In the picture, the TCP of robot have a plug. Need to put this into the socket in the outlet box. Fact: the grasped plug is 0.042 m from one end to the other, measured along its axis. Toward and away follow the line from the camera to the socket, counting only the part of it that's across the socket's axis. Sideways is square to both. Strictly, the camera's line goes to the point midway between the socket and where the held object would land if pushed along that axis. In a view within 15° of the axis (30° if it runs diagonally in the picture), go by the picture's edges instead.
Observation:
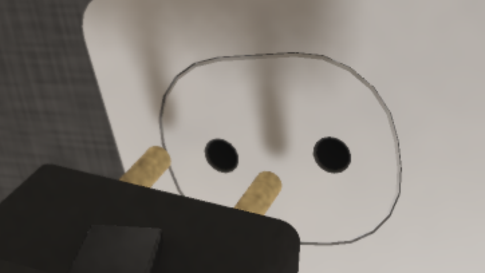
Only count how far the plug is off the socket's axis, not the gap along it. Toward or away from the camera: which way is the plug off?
Away from the camera
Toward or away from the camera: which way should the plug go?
Toward the camera
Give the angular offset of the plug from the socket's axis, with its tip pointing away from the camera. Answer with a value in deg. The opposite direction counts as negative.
-1
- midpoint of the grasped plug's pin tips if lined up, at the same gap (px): (265, 166)
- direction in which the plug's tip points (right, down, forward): [0.37, -0.61, 0.70]
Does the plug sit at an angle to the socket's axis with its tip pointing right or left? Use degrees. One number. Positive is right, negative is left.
-2
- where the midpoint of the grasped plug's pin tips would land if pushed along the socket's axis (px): (224, 158)
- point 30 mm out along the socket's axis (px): (190, 256)
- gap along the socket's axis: 0.0038 m
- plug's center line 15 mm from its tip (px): (173, 219)
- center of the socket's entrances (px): (275, 155)
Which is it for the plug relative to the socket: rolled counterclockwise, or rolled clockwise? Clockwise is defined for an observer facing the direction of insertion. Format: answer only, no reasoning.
clockwise
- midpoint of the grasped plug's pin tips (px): (214, 168)
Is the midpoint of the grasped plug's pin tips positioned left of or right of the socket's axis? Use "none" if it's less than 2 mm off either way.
left
